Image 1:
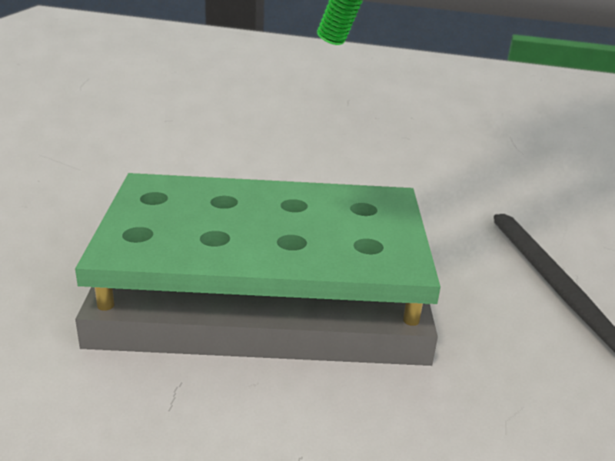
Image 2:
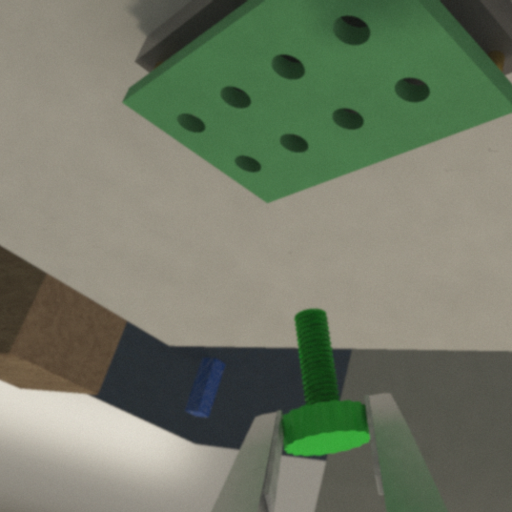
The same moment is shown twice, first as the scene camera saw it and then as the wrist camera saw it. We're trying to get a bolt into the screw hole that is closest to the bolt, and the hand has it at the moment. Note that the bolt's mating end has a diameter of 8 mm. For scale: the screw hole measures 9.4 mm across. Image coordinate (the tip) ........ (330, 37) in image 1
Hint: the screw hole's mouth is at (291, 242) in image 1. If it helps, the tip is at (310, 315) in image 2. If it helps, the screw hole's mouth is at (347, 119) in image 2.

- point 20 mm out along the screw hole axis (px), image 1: (294, 184)
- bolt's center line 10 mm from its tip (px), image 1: (344, 2)
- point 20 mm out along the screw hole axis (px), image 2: (331, 175)
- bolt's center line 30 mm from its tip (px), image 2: (328, 441)
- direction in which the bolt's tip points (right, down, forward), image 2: [-0.14, -0.86, 0.48]
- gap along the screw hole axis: 63.2 mm
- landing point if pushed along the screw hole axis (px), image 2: (365, 109)
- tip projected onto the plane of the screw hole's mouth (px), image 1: (316, 242)

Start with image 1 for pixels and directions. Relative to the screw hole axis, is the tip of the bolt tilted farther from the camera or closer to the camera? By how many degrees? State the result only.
farther, 14°

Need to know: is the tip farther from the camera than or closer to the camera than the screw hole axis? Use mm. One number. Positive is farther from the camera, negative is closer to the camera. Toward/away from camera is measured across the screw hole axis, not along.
0.7

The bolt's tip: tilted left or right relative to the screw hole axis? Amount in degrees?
left, 17°

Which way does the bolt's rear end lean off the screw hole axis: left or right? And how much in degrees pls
right, 17°
